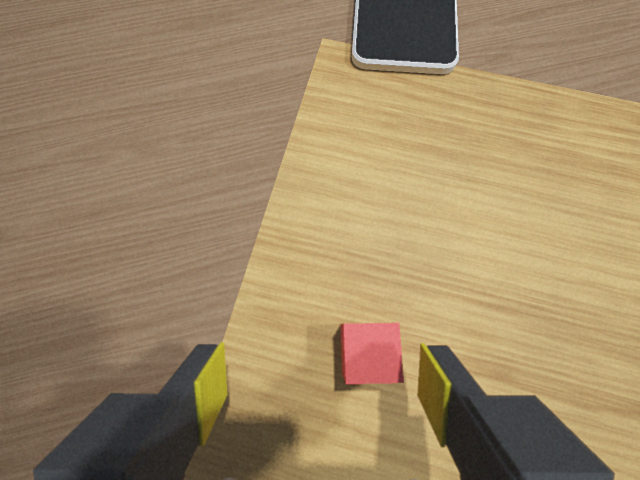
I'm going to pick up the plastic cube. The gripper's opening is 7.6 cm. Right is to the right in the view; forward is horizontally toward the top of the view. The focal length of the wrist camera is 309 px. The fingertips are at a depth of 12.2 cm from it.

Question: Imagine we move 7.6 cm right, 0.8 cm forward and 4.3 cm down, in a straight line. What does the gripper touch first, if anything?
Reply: The plastic cube

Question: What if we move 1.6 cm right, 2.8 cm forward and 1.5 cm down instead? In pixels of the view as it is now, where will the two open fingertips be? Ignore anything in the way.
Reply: (275, 300) and (438, 301)

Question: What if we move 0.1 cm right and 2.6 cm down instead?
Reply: (244, 360) and (404, 361)
